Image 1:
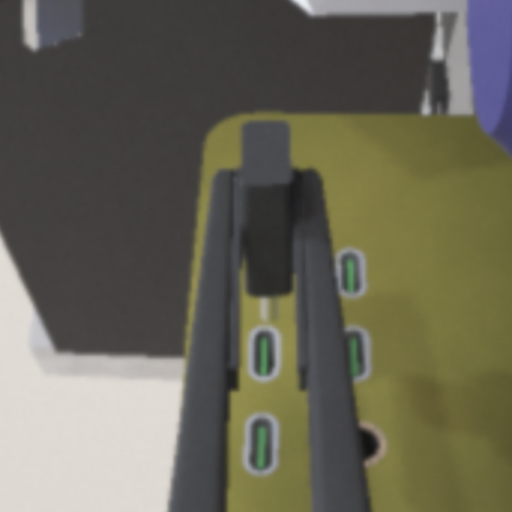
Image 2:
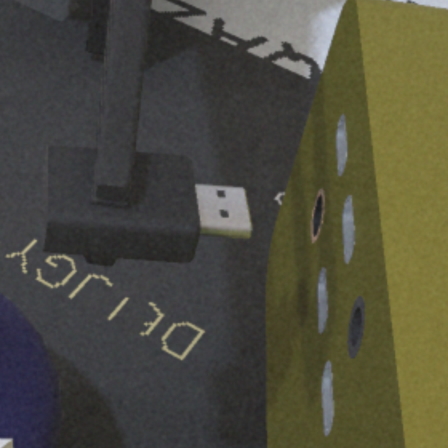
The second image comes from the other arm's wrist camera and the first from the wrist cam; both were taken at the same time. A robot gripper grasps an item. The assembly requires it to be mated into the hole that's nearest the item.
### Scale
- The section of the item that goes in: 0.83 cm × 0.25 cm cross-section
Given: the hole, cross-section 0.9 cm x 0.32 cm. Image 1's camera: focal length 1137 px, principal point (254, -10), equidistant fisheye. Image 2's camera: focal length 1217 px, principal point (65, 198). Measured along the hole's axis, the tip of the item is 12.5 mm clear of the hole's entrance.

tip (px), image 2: (246, 213)
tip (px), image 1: (270, 303)
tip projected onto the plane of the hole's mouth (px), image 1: (270, 359)
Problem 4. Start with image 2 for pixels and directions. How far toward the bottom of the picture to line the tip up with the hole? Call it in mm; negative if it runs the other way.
0.0
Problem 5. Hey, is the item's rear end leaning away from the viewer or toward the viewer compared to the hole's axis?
toward
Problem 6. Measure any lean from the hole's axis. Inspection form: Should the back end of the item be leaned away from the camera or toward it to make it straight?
The back end should be leaned 6.2° away from the camera.
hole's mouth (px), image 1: (264, 353)
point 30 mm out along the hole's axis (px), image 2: (108, 192)
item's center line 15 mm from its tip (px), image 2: (128, 203)
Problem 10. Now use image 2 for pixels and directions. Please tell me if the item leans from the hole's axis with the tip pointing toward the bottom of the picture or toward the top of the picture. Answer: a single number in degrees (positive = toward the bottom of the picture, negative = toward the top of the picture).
-4.1
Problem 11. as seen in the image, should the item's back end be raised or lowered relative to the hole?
it should be raised.
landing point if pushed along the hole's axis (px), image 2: (345, 228)
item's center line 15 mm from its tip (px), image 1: (267, 217)
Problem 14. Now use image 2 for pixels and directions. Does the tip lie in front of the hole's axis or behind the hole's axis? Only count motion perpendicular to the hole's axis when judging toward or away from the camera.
behind
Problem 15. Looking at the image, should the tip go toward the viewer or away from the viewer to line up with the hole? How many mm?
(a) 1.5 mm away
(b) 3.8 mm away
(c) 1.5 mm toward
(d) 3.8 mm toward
c
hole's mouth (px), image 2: (348, 228)
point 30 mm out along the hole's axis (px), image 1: (262, 206)
